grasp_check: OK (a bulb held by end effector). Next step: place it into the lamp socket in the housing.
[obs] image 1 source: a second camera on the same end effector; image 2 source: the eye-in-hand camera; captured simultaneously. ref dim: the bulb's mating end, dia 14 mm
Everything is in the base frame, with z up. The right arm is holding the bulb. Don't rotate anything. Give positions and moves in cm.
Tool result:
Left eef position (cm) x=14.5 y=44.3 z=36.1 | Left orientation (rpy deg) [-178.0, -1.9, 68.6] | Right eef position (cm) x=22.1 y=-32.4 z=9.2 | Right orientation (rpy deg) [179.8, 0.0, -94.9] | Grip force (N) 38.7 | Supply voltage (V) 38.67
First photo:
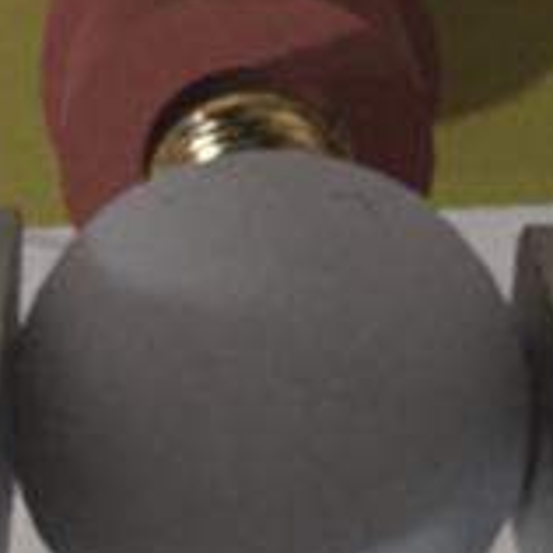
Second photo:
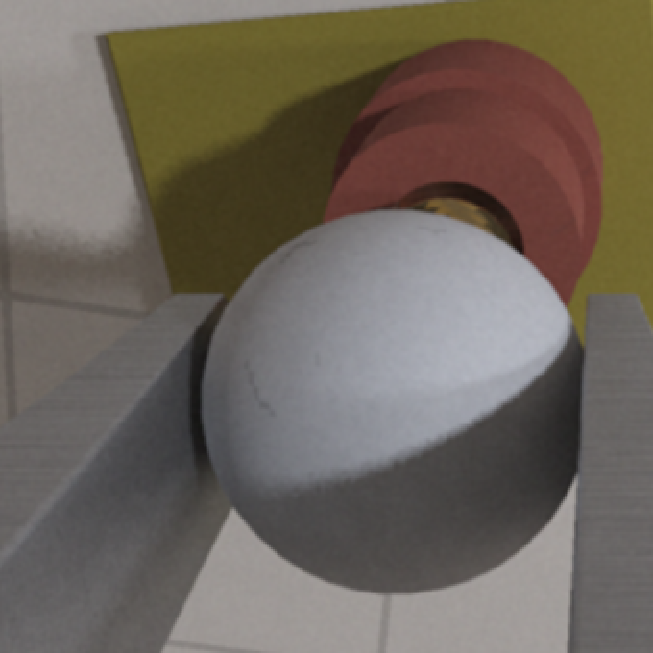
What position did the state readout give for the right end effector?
x=22.1 y=-32.4 z=9.2
